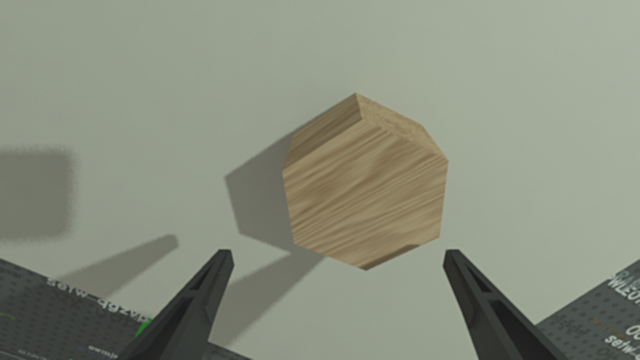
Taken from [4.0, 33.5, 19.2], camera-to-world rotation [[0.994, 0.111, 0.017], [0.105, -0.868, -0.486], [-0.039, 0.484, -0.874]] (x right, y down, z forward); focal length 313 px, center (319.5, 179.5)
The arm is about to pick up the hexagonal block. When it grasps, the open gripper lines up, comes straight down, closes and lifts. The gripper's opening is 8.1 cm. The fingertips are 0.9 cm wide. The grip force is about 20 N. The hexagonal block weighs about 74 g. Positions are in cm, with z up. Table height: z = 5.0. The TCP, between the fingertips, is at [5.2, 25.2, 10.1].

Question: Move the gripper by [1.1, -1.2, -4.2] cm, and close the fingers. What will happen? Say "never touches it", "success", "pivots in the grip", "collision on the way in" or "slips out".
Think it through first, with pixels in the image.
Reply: Open fingertips: [277, 221] and [433, 221]
Their height above the table: 0.9 cm
Way in: clear.
The fingers overlap it by 3.0 cm from their tips.
They meet a corner or a slope.
That's too steep for friction to hold.
Answer: slips out

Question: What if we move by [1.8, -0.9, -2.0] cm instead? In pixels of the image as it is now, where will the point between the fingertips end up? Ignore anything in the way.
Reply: [372, 245]

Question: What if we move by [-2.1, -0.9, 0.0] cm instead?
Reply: [280, 269]

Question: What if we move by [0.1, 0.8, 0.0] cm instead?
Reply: [342, 242]

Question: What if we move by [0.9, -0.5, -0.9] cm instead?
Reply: [356, 253]
